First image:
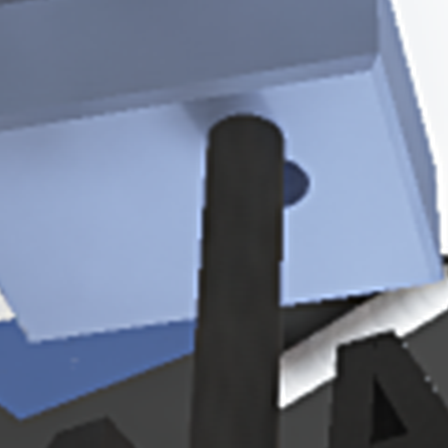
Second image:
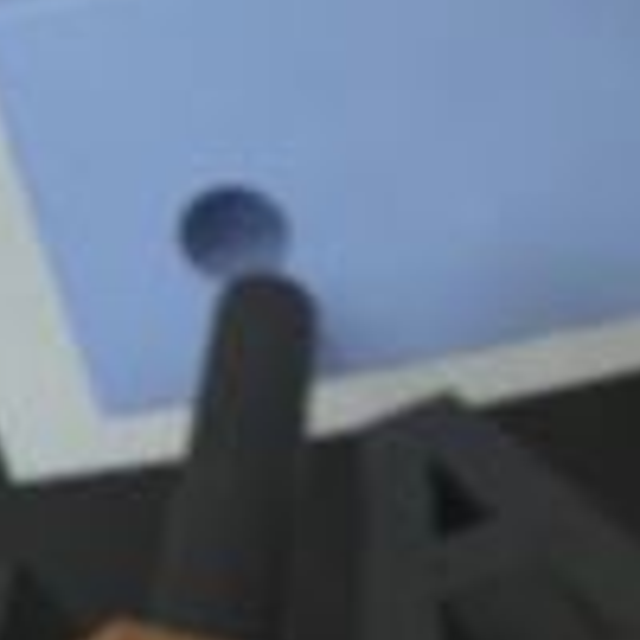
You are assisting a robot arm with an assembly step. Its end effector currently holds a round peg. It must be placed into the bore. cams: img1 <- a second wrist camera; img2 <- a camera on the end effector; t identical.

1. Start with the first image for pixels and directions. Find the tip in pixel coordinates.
(246, 140)
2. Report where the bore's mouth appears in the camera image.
(269, 183)
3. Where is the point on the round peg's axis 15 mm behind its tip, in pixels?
(240, 282)
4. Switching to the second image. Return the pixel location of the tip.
(265, 316)
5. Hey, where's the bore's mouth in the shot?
(233, 235)
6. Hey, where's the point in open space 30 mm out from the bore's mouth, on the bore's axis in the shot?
(180, 530)
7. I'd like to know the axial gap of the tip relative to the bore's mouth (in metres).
0.0002
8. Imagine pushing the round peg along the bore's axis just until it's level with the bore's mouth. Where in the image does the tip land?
(265, 314)
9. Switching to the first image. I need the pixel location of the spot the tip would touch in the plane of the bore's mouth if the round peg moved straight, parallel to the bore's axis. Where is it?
(246, 138)
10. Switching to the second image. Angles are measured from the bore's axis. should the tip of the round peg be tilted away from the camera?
no
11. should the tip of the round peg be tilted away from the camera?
no
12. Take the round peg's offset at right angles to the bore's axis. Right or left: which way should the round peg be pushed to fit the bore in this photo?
It should be pushed to the left.
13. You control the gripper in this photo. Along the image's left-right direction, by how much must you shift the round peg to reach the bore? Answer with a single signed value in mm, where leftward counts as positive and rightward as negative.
+2.7 mm
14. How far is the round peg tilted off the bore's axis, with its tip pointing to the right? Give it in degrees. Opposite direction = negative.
0
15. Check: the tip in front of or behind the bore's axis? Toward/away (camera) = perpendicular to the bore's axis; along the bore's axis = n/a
Behind
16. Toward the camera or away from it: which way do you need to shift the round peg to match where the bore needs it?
Toward
